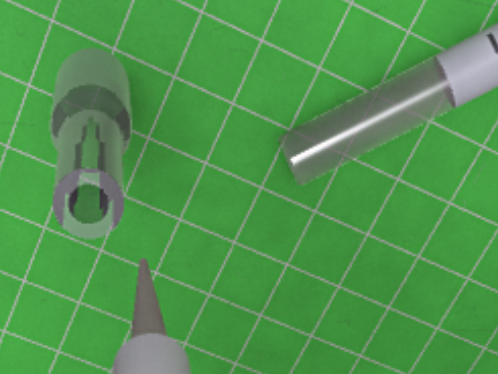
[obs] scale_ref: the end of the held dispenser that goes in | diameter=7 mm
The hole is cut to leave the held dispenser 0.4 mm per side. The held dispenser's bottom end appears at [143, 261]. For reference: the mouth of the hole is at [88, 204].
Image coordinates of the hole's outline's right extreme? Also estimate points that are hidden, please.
[108, 203]
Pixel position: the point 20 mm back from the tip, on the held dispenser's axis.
[146, 307]
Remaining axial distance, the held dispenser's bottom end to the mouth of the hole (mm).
24 mm
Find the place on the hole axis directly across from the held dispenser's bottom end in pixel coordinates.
[86, 250]
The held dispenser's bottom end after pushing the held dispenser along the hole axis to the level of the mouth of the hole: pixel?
[139, 215]
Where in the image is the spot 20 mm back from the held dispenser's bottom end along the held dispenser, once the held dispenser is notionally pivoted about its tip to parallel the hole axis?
[146, 307]
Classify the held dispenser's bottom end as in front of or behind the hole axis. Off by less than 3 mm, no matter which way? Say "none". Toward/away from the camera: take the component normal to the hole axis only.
none
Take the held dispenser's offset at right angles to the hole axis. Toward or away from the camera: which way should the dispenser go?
Toward the camera
